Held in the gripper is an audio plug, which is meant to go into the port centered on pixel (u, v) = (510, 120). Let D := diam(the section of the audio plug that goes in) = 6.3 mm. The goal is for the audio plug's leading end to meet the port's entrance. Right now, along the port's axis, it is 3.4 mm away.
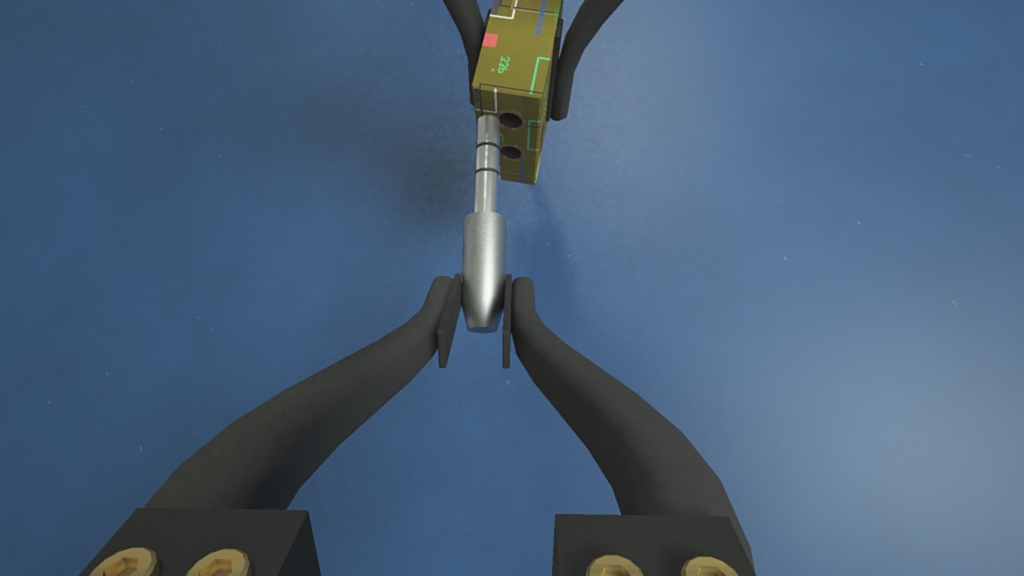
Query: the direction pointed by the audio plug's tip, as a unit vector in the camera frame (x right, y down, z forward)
[0.01, -0.96, 0.29]

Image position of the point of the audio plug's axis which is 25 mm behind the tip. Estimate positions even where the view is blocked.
[486, 202]

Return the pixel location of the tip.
[488, 119]

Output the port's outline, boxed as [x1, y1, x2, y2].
[498, 112, 522, 128]

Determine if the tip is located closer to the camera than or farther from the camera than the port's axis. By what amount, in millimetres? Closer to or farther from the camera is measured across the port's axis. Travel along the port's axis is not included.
2.7 mm closer

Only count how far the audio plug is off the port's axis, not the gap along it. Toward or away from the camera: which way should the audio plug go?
Away from the camera

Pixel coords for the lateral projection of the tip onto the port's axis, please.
[508, 130]

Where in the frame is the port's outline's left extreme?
[498, 117]

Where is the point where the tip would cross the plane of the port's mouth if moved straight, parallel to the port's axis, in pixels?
[491, 109]

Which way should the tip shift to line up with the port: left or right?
Right

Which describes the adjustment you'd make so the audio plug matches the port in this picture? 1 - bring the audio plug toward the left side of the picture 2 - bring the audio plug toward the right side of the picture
2

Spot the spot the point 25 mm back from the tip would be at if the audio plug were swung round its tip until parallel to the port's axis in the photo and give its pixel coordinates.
[469, 200]

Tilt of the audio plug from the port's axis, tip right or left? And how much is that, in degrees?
10° left

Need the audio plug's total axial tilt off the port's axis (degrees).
10
